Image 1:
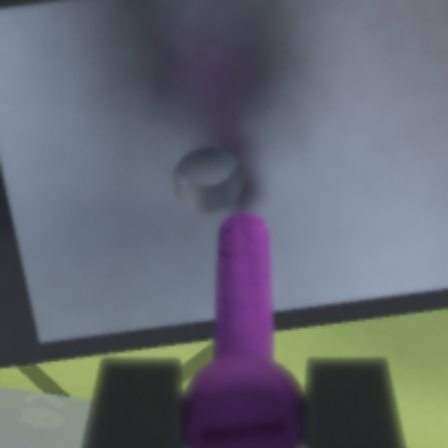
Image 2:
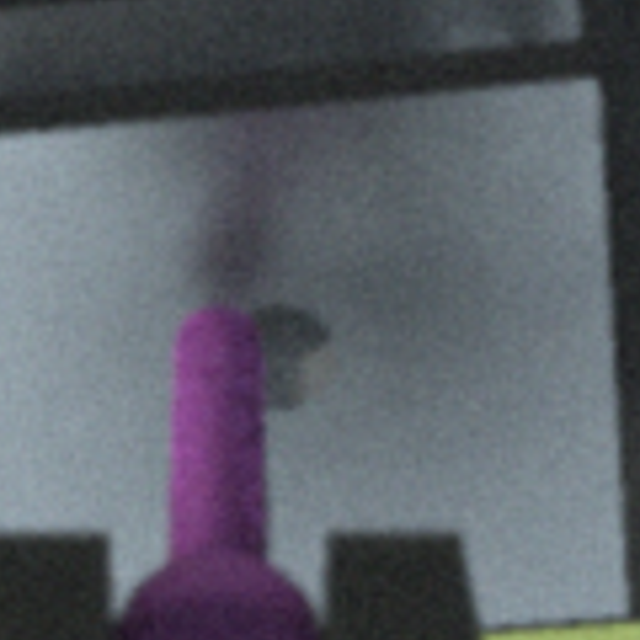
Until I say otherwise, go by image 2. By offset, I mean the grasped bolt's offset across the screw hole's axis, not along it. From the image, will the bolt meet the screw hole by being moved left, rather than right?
No

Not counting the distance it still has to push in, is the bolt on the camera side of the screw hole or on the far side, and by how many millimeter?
On the camera side, 2.4 mm.

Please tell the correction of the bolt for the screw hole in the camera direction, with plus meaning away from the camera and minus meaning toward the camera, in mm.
+2.4 mm

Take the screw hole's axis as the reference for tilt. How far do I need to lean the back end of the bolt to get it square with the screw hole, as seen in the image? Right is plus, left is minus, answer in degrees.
-3.0°

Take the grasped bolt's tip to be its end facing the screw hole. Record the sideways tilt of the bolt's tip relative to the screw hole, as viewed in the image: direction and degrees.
Left, 3.0°
